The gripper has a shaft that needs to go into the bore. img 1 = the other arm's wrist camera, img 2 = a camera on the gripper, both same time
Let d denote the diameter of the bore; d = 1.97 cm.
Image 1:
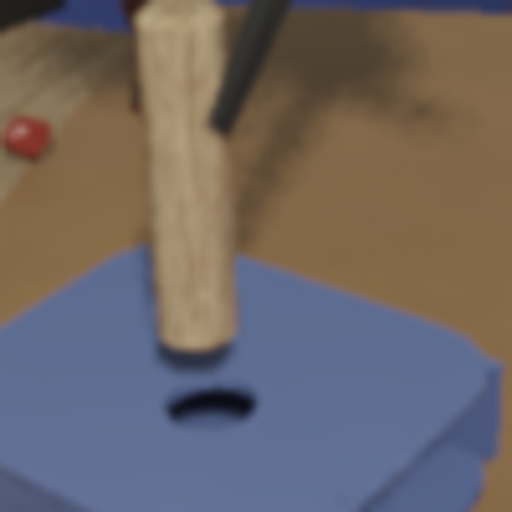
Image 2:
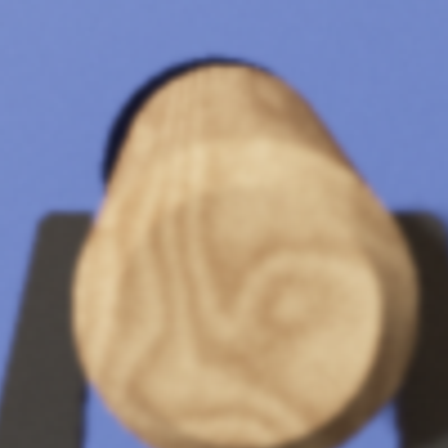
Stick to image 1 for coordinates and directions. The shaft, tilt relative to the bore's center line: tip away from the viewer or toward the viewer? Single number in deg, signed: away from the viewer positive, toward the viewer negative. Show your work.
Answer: If it were straight, the shaft would be seen about 57° from end-on
It's seen about 60° from end-on
Its back end leans 60 - 57 = 3° away from the viewer, so its tip points toward the viewer
=> -3
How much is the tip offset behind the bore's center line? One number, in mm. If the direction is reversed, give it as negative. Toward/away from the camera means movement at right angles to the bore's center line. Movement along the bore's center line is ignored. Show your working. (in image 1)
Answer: Tip at (198, 336), bore at (211, 403)
Gap along the axis ≈ 16.8 mm
Pushed straight in, it lands at (205, 403)
Its miss has a component of 0.5 px away from the viewer
Scale that way ≈ 2.72 px/mm
Offset = 0.5 / 2.72 = 0.2 mm
=> +0.2
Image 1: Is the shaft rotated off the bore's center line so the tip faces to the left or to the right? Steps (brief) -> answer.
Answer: Tip at (198, 336)
50 mm back along its center line: (184, 109)
If it were straight, that would be at (176, 113)
The difference has a component of 9.3 px to the right
At about 5.31 px/mm, that's 9.3 / 5.31 = 1.8 mm
Its back end leans asin(1.8 / 50) = 2° that way, so its tip points to the left
=> left
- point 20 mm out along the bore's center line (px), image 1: (203, 323)
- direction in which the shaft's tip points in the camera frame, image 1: [0.05, 0.84, 0.55]
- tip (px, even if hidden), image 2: (229, 171)
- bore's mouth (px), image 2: (216, 172)
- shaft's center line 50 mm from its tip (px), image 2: (239, 258)
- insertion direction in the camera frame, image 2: [0.01, -0.13, 0.99]
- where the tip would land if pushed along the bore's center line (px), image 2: (227, 162)
